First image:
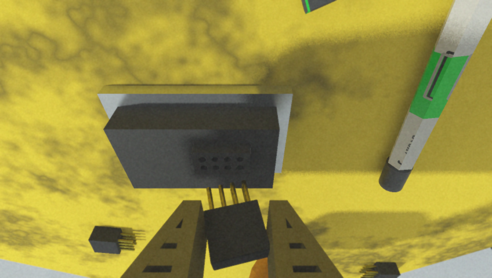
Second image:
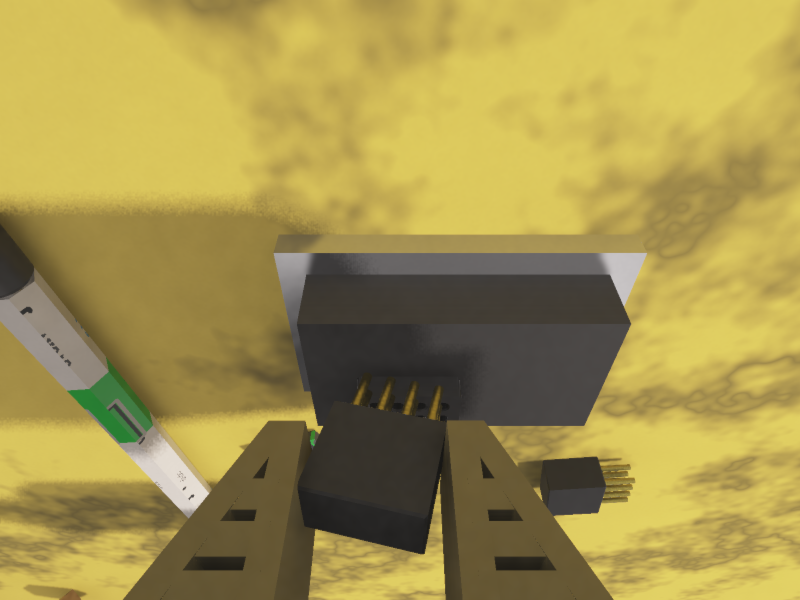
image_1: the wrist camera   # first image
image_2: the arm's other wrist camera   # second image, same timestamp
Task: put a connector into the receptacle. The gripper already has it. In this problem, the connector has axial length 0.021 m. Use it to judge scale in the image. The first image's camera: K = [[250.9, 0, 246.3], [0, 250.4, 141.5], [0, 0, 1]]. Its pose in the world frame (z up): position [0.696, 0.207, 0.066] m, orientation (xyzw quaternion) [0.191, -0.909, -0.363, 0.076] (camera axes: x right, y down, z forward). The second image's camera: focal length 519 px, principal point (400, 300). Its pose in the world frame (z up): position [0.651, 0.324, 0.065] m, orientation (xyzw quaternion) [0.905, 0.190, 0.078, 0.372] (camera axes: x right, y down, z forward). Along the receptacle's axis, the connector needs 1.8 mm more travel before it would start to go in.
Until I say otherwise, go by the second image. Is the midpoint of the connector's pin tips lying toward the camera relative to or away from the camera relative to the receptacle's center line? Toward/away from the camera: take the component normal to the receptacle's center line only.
toward

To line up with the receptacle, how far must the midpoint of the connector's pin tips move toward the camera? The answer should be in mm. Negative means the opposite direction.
-8.6

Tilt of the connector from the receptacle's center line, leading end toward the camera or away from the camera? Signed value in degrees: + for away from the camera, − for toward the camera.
9

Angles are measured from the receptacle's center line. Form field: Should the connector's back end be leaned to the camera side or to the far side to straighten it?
The back end should be leaned 9° to the far side.

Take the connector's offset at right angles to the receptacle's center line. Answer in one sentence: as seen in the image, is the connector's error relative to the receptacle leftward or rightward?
Its error is leftward.

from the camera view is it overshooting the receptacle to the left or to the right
to the left

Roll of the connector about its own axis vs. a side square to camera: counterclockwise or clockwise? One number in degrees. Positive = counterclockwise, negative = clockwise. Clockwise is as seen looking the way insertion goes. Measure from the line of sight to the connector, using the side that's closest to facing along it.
11
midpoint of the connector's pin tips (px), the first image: (226, 187)
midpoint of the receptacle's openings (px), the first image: (221, 164)
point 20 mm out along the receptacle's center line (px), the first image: (215, 230)
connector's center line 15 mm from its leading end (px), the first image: (236, 236)
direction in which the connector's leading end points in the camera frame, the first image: [-0.23, -0.77, 0.59]
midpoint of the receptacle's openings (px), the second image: (408, 413)
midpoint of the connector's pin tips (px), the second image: (402, 390)
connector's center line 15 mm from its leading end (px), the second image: (375, 477)
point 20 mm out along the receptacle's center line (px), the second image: (410, 543)
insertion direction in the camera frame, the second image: [0.00, -0.70, 0.71]
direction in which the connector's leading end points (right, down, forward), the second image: [0.23, -0.57, 0.79]
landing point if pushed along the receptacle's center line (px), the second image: (402, 380)
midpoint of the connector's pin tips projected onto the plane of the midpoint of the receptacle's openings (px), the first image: (226, 182)

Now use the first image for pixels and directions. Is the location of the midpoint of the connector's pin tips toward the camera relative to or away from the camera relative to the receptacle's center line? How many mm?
8.5 mm away

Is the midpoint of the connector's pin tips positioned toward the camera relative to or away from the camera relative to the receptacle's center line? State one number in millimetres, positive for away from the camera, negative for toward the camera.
8.5

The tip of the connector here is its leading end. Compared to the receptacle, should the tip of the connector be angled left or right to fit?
Right.

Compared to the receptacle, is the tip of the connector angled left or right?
Left.
